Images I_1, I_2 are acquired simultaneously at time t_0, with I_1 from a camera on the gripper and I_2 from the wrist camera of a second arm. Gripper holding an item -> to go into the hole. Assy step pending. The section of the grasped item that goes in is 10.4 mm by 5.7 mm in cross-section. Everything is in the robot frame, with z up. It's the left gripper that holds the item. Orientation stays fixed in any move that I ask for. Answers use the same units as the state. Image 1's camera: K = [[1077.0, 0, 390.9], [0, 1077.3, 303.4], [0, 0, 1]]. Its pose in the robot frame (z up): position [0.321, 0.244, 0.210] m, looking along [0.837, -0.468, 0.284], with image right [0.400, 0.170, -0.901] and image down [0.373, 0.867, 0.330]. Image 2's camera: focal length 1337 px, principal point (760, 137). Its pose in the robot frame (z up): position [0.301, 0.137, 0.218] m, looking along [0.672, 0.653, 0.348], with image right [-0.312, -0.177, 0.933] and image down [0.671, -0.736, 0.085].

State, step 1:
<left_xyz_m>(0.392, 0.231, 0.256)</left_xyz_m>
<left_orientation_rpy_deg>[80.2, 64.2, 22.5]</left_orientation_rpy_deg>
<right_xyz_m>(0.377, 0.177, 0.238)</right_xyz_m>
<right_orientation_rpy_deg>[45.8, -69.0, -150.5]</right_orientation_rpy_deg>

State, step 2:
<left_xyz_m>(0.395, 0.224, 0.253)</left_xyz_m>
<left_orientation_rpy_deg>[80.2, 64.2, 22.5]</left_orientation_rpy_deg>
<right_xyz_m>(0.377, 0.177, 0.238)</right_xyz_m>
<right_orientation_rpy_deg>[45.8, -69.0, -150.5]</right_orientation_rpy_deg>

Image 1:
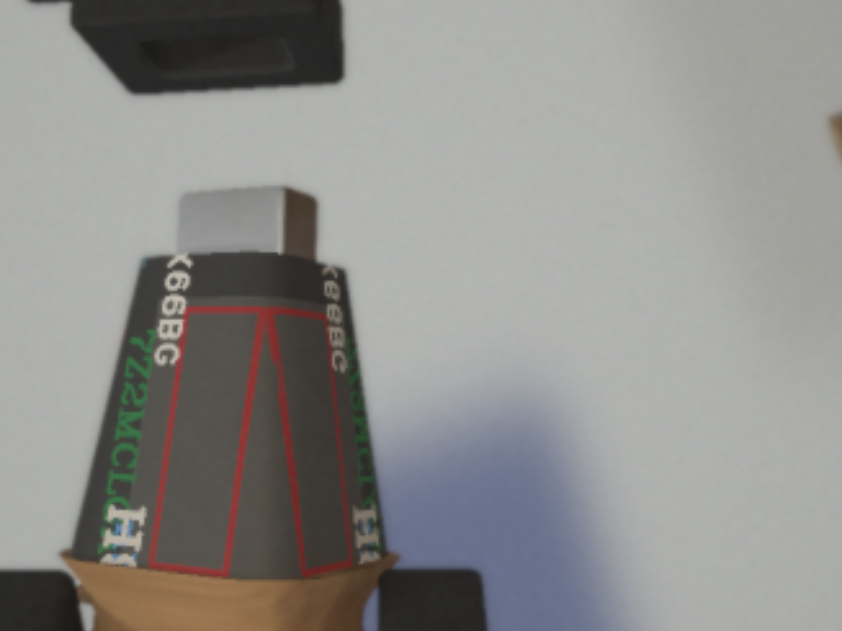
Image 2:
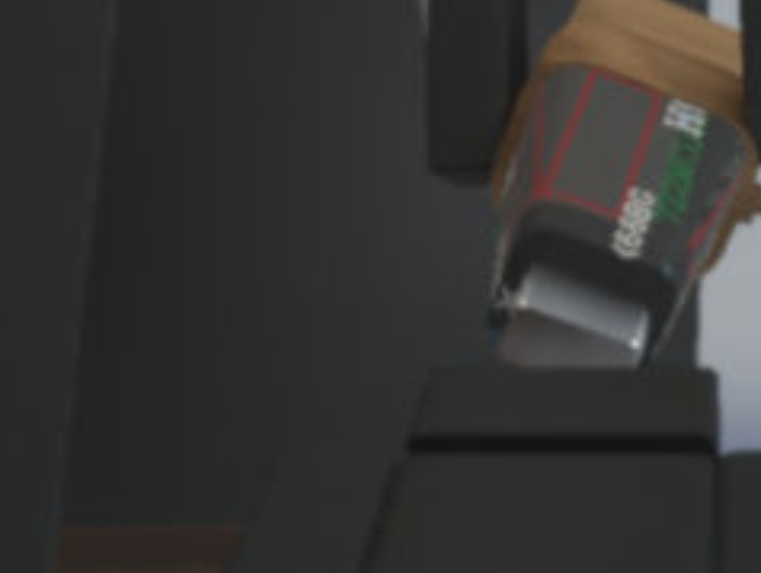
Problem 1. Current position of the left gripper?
(0.395, 0.224, 0.253)

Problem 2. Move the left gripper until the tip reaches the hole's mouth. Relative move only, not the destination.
(-0.005, -0.010, -0.001)

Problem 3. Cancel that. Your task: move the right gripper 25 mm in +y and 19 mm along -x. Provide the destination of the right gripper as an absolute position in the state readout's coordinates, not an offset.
(0.358, 0.202, 0.238)
